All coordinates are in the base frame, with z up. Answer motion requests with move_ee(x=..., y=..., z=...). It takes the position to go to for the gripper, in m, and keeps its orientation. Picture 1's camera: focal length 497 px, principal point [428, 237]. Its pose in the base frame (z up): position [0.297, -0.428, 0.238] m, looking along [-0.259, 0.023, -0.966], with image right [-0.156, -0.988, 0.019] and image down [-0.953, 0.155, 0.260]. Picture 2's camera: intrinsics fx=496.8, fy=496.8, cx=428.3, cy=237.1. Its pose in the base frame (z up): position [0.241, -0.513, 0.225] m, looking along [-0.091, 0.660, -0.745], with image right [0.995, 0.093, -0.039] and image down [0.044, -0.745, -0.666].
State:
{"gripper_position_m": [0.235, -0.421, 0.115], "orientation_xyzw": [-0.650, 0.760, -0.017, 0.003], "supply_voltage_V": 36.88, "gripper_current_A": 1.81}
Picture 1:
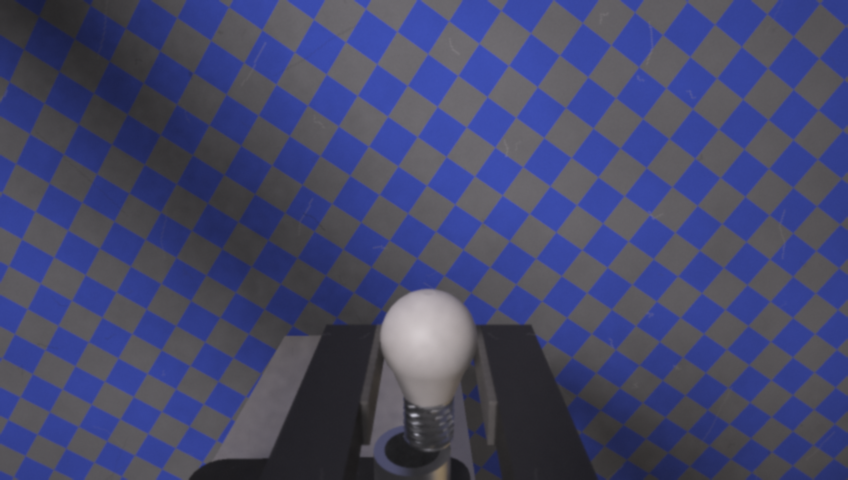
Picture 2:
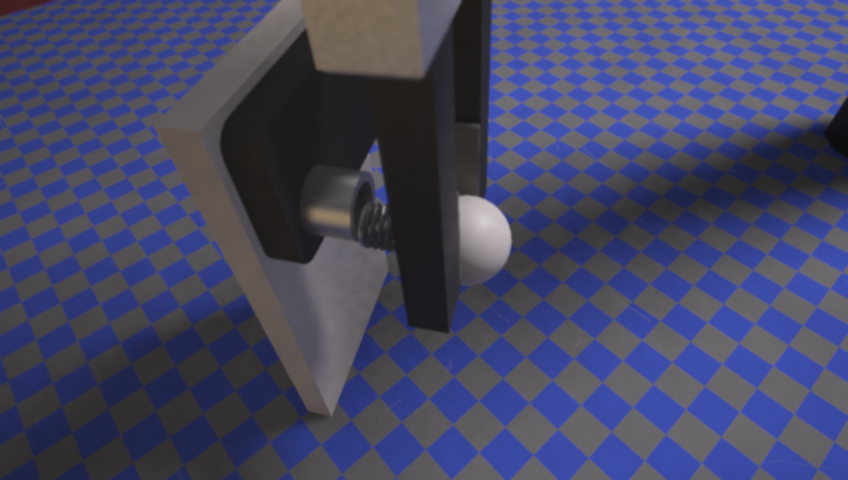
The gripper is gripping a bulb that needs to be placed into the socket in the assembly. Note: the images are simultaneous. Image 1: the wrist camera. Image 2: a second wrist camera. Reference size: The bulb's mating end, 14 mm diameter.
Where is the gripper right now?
[0.235, -0.421, 0.115]
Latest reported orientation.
[-0.650, 0.760, -0.017, 0.003]
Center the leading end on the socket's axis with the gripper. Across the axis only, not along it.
move_ee(x=0.236, y=-0.417, z=0.117)
